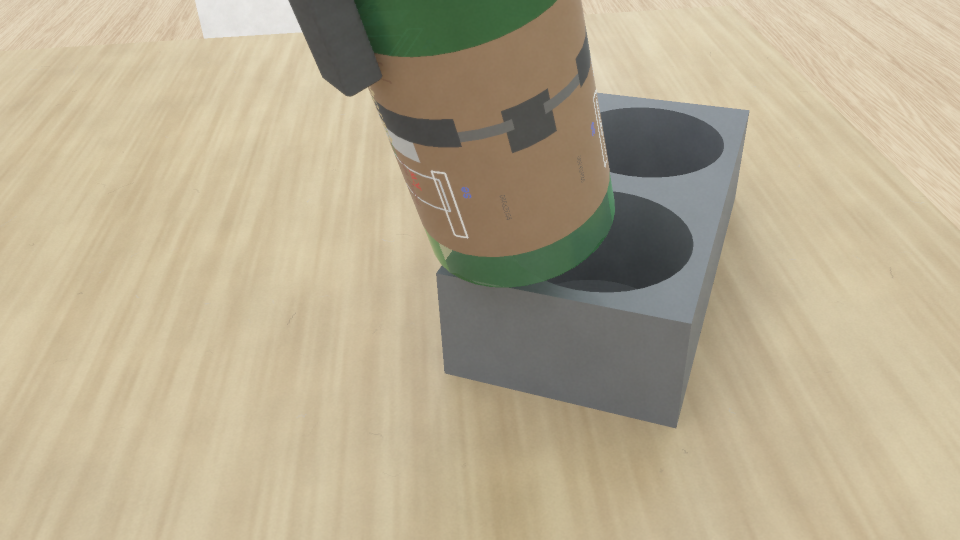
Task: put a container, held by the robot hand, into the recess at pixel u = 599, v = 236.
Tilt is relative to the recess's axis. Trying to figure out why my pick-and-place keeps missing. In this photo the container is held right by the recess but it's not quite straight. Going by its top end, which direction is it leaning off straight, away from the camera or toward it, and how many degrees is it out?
Toward the camera, 11°
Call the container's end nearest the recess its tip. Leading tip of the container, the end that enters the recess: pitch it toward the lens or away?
Toward the lens
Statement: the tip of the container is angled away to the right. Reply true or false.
true
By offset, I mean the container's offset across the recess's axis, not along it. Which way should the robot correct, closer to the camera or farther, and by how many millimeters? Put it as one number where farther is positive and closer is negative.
+8.5 mm
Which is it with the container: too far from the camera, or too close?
Too close to the camera, 8.5 mm.
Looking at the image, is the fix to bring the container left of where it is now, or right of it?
The fix is to bring it right.
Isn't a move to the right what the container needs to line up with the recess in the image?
Yes
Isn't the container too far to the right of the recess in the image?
No
